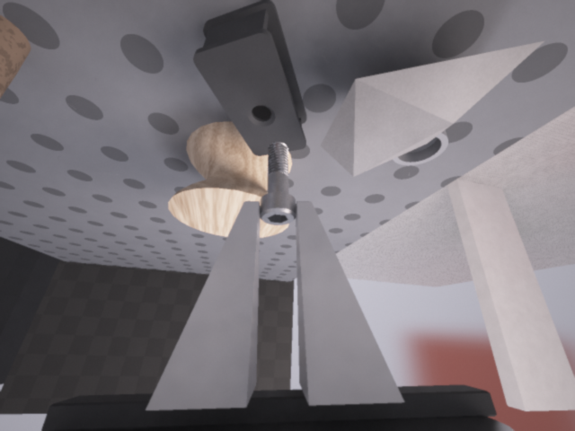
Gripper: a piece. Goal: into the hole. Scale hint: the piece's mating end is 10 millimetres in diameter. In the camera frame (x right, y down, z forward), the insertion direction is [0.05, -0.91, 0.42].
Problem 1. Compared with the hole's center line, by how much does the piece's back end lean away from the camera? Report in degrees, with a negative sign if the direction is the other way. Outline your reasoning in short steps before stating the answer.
If it were straight, the piece would be seen about 50° from end-on
It's seen about 48° from end-on
Its back end leans 50 - 48 = 2° closer to the camera, so its leading end points farther from the camera
Final answer: -2

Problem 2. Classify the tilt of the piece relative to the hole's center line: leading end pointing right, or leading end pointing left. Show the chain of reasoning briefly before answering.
Leading end at [278, 148]
30 mm back along its center line: [277, 201]
If it were straight, that would be at [273, 202]
The difference has a component of 4.1 px right
At about 2.28 px/mm, that's 4.1 / 2.28 = 1.8 mm
Its back end leans asin(1.8 / 30) = 3° that way, so its leading end points left
Final answer: Left

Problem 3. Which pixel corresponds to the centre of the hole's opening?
[261, 115]

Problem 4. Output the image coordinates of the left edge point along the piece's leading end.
[268, 147]

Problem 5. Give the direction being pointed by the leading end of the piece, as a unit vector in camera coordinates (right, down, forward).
[-0.02, -0.89, 0.45]

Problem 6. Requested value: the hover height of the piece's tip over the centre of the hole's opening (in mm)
20.0 mm

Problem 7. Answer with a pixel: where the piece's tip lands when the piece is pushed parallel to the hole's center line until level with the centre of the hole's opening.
[280, 118]
